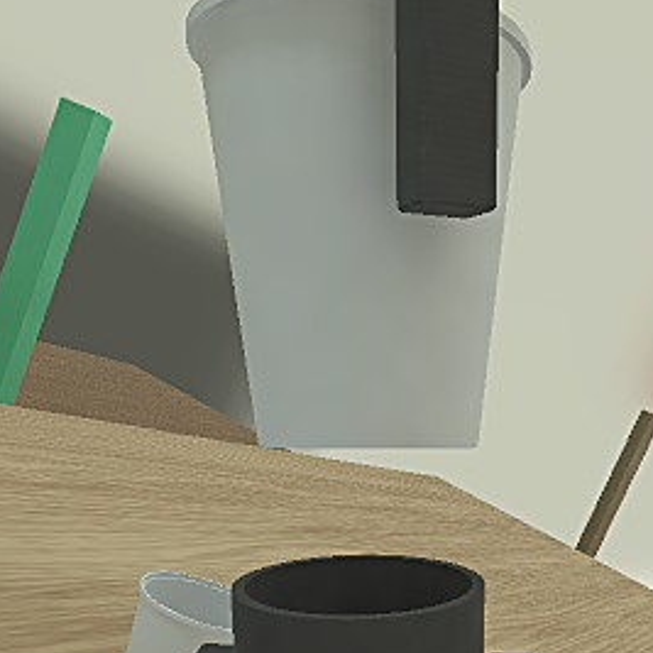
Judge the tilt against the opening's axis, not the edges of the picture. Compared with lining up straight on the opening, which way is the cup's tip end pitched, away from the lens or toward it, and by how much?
Toward the lens, 5°
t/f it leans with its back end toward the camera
false
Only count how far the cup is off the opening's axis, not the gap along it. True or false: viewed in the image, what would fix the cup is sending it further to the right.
False
